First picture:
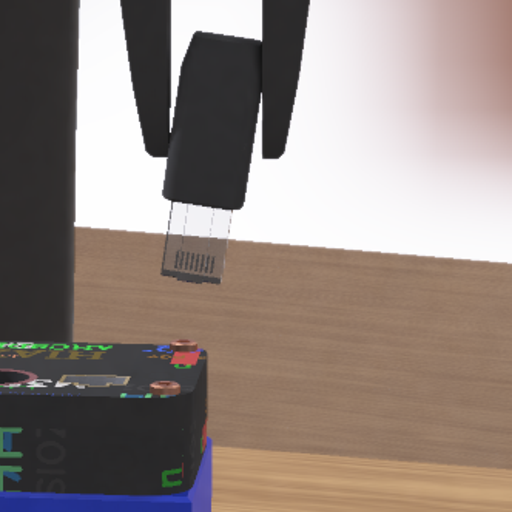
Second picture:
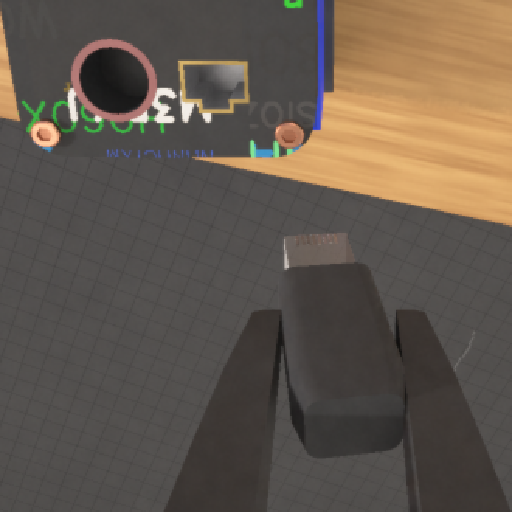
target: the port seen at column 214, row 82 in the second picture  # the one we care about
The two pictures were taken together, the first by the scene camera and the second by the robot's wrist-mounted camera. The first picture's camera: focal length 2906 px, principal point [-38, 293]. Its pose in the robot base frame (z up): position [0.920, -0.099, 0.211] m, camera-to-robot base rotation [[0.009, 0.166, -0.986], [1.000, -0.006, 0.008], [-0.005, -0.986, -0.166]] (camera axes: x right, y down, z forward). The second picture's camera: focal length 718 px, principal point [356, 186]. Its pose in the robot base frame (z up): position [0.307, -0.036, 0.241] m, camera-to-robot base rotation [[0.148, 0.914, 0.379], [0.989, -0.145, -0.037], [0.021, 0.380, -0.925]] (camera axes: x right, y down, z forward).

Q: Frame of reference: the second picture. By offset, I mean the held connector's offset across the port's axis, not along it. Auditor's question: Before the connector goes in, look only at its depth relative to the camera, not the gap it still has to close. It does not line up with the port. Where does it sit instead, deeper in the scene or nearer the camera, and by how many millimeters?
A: Deeper in the scene, 17.9 mm

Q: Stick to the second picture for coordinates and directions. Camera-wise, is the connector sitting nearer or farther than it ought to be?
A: farther

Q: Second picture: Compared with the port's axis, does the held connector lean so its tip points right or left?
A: left

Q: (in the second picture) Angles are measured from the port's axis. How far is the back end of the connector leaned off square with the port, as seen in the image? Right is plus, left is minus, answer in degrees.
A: 8°

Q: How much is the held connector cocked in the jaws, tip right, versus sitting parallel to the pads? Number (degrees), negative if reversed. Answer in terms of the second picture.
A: -8
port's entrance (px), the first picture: [94, 379]
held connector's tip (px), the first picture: [191, 276]
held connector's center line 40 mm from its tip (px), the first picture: [222, 73]
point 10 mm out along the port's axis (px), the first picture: [94, 331]
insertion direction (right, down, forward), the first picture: [0.00, 0.99, 0.17]
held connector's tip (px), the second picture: [315, 249]
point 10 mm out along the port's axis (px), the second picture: [205, 94]
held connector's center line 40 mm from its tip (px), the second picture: [346, 391]
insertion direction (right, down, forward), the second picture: [-0.02, -0.38, 0.92]
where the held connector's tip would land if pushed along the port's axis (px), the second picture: [319, 195]
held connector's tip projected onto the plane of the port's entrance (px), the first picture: [190, 407]

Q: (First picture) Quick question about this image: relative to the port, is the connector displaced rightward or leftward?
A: It's displaced rightward.

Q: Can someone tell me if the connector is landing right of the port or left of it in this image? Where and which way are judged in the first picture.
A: It's landing right of it.
